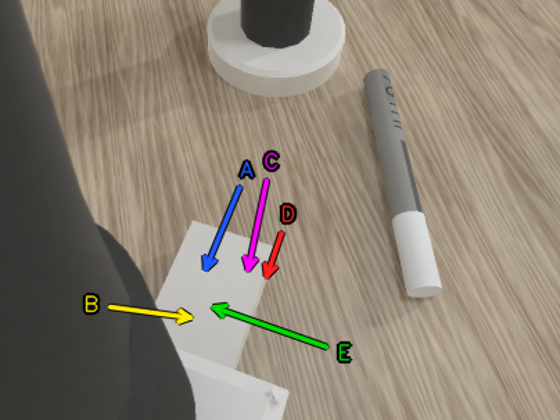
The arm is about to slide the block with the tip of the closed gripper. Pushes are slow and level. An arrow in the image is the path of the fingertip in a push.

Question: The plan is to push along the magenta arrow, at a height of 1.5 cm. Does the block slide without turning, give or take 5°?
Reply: No
